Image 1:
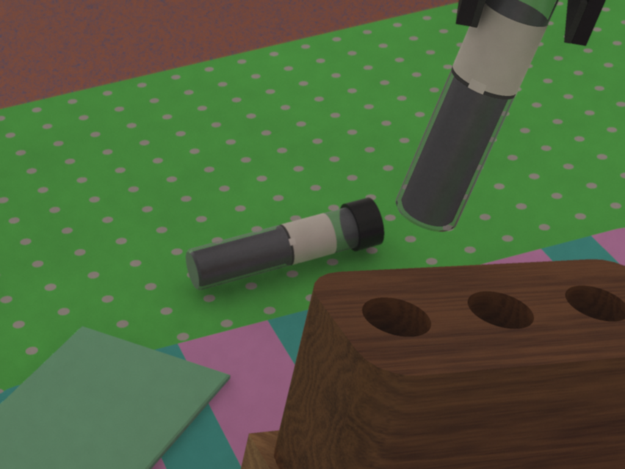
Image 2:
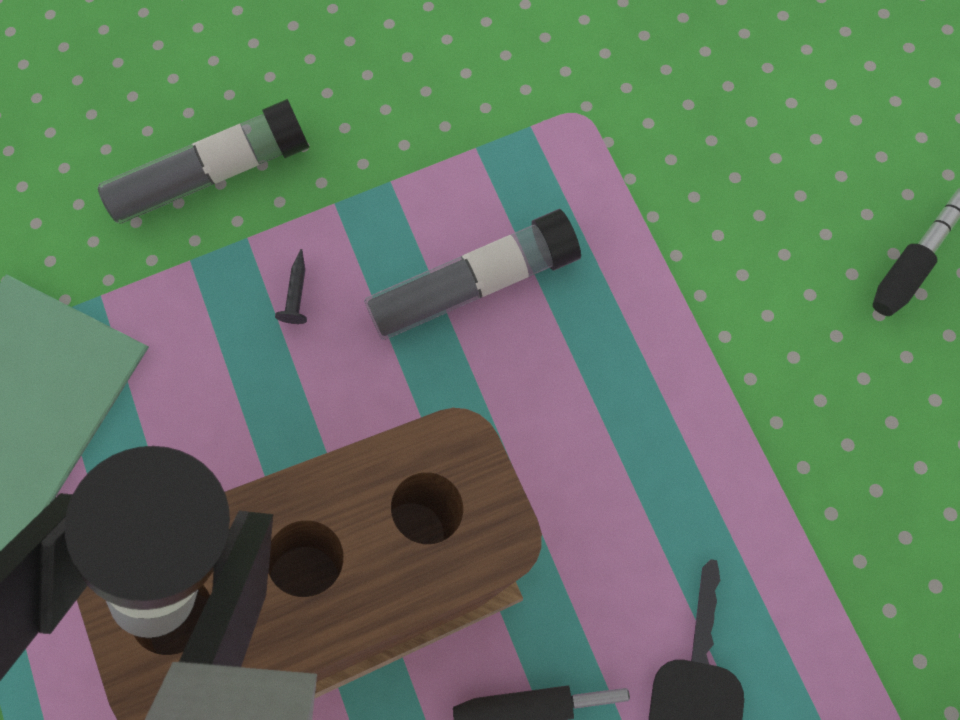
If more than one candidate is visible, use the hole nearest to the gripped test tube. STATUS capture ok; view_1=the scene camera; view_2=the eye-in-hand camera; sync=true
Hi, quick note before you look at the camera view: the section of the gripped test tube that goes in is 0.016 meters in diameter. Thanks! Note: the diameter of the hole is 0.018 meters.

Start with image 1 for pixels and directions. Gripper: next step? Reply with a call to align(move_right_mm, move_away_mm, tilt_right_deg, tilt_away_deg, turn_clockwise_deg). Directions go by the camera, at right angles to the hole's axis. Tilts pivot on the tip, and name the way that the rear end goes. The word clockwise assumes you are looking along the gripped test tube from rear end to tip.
align(0.0, 0.2, -8, 0, 0)
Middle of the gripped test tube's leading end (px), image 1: (424,215)
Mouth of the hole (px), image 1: (396,316)
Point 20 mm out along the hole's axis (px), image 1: (415,249)
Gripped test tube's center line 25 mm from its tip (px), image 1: (463,127)
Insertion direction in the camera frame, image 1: [-0.20, 0.86, 0.46]
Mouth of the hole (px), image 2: (171,613)
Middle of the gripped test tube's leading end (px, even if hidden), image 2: (152,595)
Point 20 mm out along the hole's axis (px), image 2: (159,601)
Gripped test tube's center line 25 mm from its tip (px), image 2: (151,577)
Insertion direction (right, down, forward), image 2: [-0.18, 0.37, 0.91]
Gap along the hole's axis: 29.8 mm
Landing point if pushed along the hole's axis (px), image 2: (171,614)
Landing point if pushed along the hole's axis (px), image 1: (396,317)
